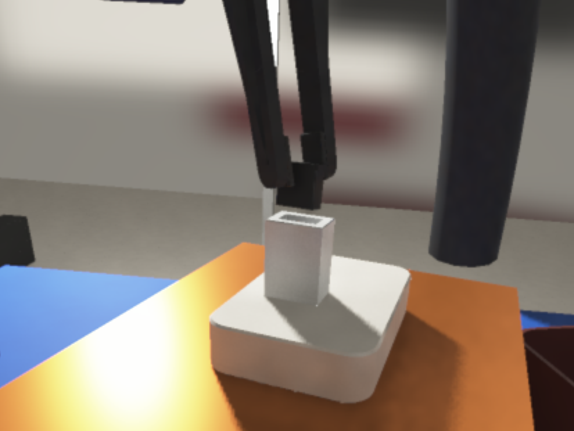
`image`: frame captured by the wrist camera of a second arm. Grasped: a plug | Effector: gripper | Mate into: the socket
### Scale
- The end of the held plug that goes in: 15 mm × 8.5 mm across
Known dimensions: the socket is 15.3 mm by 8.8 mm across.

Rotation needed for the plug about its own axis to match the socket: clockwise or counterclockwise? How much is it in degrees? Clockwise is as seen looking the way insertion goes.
5 degrees counterclockwise
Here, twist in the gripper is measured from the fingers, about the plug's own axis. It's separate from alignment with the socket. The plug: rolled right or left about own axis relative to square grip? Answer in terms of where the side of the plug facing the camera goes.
right
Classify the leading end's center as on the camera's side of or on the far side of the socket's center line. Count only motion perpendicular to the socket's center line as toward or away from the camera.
camera's side
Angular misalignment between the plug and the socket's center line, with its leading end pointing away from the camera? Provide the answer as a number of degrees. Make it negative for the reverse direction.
-7
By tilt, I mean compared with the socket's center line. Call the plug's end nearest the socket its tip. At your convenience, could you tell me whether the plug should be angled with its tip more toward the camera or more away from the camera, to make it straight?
Away
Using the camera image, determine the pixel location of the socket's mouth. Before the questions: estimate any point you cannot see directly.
(300, 218)
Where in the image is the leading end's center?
(298, 207)
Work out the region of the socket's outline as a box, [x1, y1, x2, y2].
[277, 213, 323, 224]
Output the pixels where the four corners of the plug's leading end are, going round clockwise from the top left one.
(274, 204), (285, 203), (321, 209), (312, 210)
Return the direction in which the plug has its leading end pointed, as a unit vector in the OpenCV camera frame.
[-0.10, 0.94, 0.32]
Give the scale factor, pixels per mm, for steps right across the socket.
2.6
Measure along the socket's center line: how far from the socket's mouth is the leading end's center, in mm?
5 mm
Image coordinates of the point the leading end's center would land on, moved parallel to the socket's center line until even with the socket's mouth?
(297, 221)
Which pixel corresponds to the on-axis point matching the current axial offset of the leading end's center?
(301, 204)
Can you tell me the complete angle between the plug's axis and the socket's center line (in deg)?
8
